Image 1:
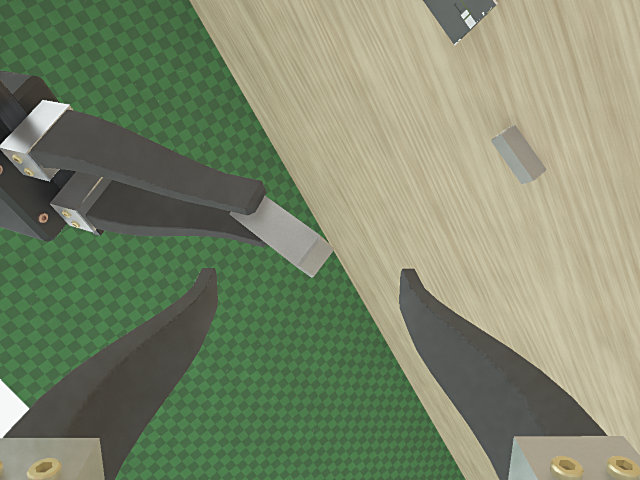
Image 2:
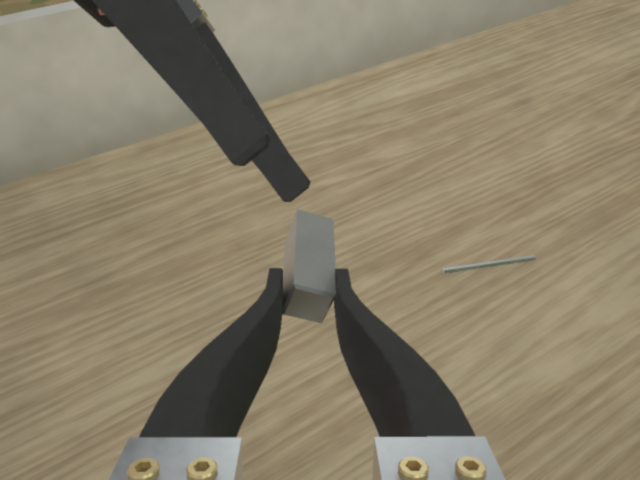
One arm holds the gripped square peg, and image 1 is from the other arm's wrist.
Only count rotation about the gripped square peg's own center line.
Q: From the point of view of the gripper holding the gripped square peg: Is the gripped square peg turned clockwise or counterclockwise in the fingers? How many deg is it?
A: Clockwise, 18°
